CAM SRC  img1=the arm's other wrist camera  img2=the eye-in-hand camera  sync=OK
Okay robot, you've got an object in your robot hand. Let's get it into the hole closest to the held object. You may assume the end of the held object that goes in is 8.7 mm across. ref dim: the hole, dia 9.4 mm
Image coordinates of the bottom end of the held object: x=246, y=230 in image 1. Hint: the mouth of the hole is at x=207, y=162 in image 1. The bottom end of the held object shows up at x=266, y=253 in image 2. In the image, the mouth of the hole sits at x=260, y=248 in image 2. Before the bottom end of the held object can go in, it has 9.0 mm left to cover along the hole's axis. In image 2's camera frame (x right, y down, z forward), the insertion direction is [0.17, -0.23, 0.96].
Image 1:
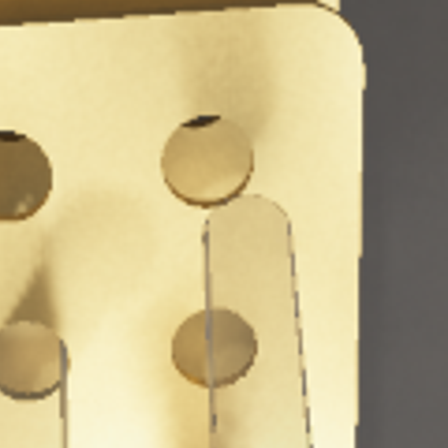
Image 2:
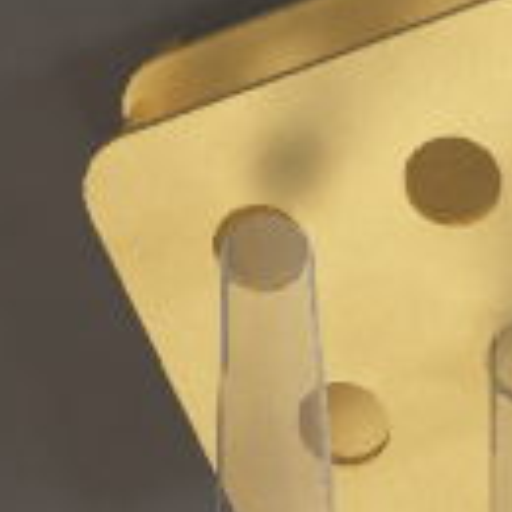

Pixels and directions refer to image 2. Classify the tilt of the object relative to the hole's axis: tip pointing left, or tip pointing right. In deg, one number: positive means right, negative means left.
-7.2
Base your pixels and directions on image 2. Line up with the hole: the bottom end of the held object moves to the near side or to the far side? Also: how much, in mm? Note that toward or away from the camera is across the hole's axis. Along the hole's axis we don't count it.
far side, 4.4 mm
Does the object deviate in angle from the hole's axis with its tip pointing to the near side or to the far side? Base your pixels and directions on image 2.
far side
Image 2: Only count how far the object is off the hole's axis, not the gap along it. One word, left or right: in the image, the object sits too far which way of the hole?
right
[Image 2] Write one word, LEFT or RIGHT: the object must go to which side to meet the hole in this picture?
LEFT
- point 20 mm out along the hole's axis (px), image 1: x=221, y=250
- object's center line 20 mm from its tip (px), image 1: x=255, y=351
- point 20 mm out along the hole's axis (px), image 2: x=233, y=354
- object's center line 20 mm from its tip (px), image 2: x=270, y=365
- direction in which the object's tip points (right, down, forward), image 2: [0.04, -0.22, 0.98]
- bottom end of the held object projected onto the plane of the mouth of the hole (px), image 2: x=277, y=210
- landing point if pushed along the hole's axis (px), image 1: x=239, y=192
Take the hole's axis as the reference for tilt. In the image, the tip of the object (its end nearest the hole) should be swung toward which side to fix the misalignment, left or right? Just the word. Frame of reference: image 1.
left
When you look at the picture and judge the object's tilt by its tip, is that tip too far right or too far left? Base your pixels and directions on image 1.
The tip is too far right.
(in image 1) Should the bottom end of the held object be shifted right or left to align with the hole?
left
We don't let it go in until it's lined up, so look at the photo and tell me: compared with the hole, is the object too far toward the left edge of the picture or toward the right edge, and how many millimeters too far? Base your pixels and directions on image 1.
Toward the right edge, 2.6 mm
